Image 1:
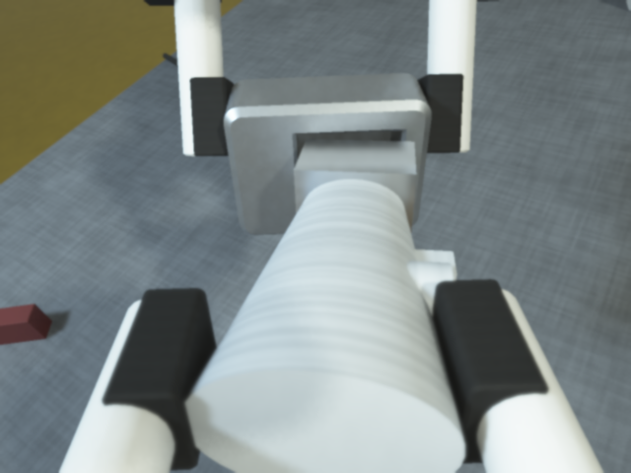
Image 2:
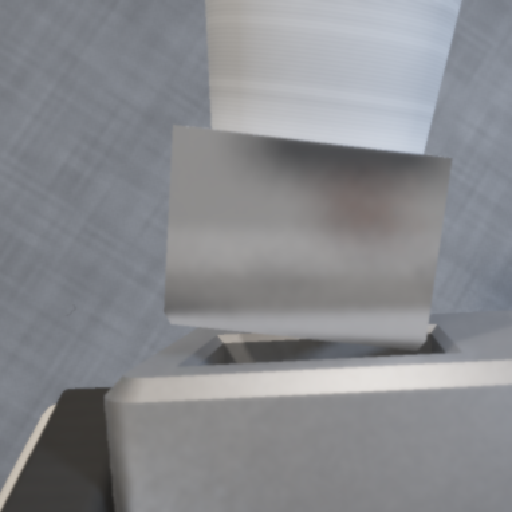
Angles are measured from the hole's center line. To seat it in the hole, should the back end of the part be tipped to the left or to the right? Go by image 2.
left
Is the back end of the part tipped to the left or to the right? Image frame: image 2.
right
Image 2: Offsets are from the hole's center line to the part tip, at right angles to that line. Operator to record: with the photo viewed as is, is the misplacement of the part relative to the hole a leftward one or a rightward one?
Leftward
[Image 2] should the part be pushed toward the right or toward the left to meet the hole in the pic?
toward the right
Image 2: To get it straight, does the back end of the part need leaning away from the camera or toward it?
Away from the camera
